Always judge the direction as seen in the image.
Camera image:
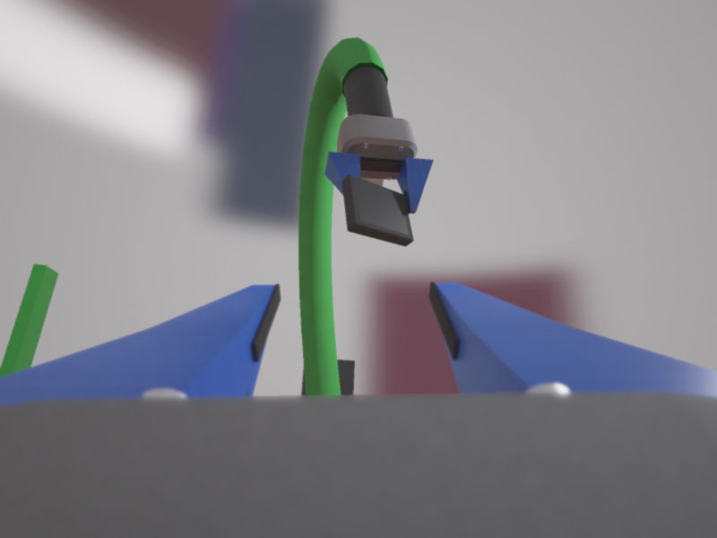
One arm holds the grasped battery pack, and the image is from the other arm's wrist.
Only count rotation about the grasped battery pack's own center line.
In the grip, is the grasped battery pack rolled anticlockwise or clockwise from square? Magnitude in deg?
22.4 degrees clockwise
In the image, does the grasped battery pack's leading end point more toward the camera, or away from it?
Toward
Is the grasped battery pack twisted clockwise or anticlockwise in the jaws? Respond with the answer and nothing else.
Clockwise
